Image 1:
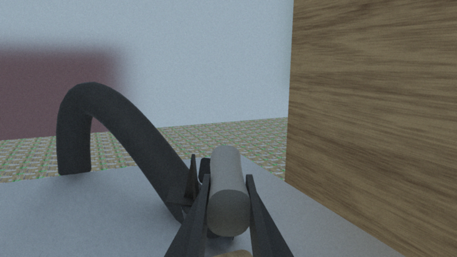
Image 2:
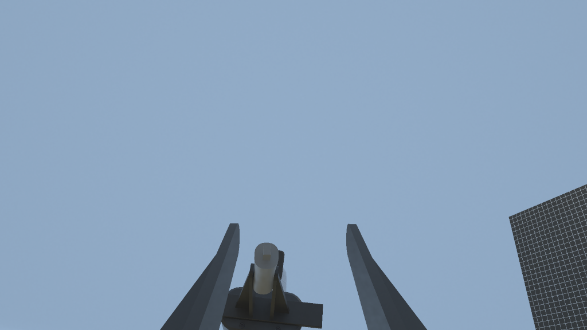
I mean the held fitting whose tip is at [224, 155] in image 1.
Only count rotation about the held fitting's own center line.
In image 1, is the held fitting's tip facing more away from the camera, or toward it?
Away

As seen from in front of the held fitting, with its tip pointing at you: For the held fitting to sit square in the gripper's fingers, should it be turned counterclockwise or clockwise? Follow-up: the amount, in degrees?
Clockwise, 5 deg

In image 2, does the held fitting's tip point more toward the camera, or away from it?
Toward

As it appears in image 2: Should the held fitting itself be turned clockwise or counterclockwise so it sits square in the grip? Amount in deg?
Clockwise, 5 deg
